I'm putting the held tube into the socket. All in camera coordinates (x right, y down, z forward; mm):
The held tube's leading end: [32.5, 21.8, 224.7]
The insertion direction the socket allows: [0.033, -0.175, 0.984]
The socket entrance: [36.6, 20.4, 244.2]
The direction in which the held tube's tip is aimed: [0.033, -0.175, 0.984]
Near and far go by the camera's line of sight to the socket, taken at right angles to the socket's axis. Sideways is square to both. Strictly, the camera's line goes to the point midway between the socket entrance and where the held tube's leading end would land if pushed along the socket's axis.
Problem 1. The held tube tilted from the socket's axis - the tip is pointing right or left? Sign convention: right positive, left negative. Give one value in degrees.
0
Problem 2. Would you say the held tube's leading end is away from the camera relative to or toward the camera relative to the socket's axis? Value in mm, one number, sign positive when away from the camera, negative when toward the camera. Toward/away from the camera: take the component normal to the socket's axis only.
-3
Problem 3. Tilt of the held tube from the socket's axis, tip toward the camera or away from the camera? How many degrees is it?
0°
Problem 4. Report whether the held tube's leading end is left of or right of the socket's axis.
left
